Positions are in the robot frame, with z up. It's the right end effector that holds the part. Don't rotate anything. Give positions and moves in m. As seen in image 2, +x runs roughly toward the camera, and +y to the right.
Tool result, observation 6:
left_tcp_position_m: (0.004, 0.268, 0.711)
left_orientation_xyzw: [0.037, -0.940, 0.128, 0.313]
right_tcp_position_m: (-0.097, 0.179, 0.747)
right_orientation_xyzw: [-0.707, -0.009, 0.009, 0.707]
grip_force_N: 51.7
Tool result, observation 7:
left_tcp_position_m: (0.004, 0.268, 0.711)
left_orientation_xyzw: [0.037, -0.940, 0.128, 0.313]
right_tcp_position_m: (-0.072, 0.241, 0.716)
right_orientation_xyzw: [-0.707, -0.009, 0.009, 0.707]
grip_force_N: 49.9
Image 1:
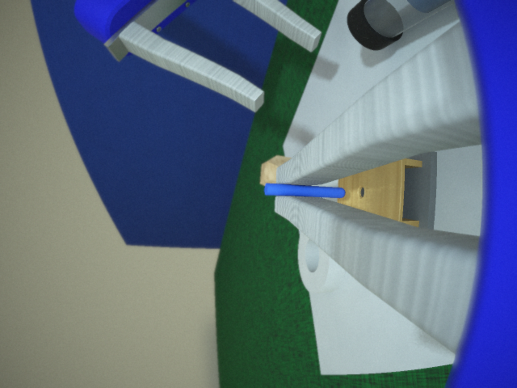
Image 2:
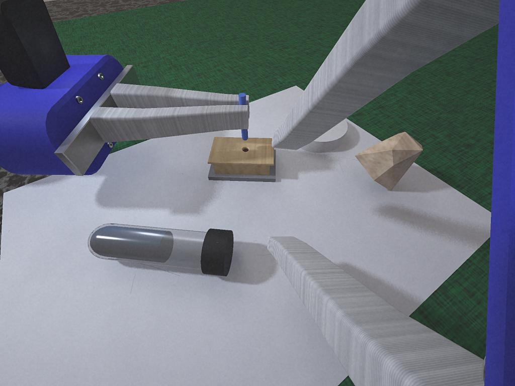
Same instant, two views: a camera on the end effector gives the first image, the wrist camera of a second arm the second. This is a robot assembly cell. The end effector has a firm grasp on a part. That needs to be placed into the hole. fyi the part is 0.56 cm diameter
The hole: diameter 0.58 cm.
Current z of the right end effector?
0.716
